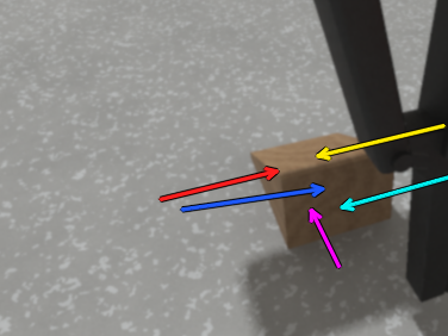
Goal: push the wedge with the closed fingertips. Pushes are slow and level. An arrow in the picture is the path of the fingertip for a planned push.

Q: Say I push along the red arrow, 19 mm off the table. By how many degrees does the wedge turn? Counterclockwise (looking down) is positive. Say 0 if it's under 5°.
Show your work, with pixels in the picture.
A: The push goes from (161, 199) to (276, 171).
In the picture, it goes mostly right.
The center of mass is at (321, 176). Projected to the push's height, it's at (321, 160).
The push's line passes through the center of mass.
Pushing right, through the center of mass, slides it with almost no turn.
Answer: 0
